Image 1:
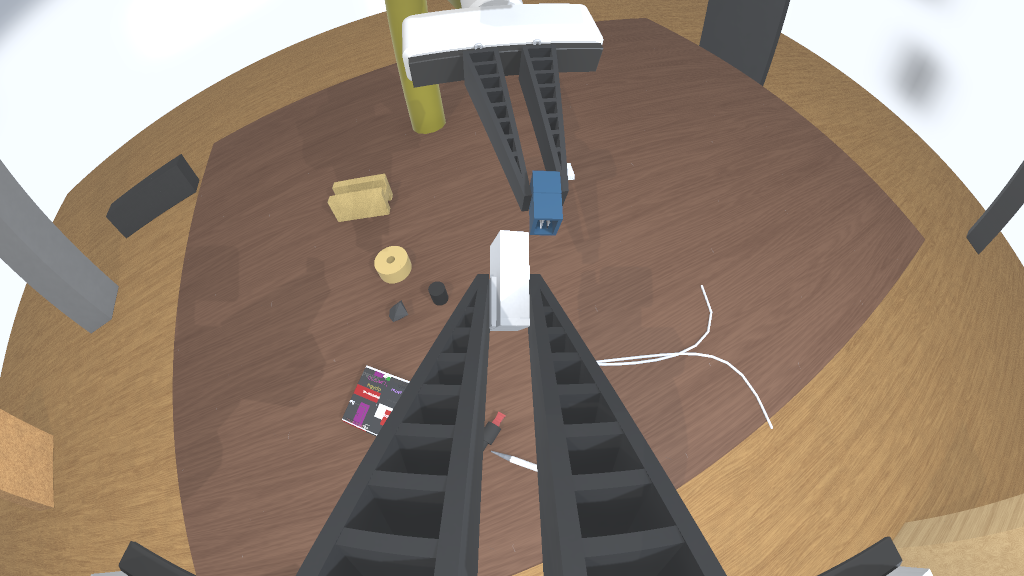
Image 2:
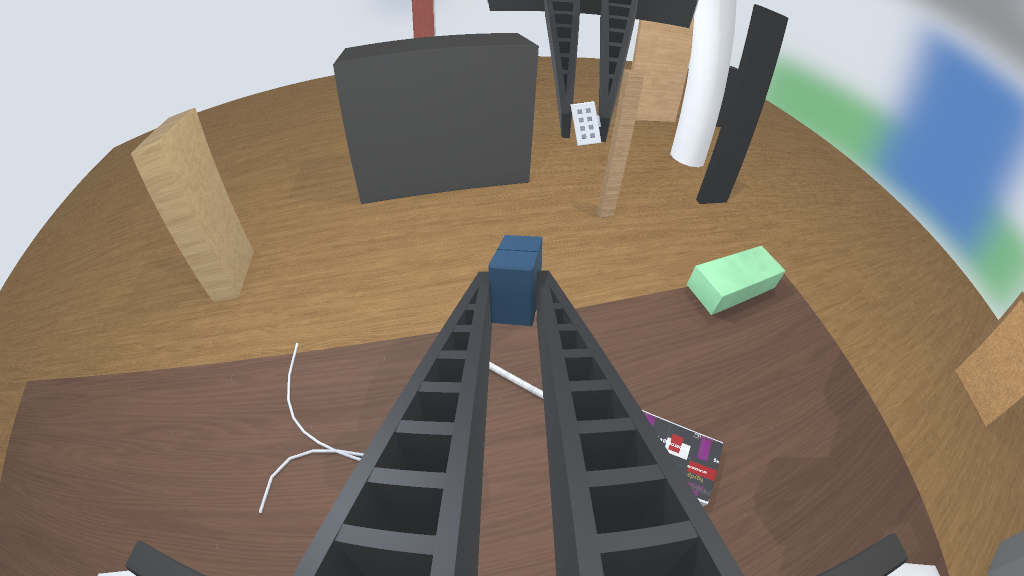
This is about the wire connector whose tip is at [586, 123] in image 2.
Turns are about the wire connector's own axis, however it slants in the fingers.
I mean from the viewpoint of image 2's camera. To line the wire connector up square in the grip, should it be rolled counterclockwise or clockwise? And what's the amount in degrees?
Clockwise, 13.8°
